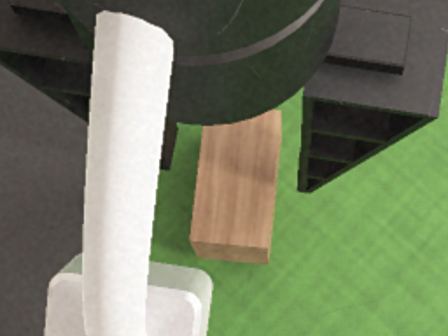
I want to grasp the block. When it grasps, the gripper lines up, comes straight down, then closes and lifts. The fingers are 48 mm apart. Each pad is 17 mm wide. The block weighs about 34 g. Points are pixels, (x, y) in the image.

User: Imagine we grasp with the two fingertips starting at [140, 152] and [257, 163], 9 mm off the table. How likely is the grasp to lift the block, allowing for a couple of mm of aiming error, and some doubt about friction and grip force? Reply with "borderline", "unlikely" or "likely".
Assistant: unlikely
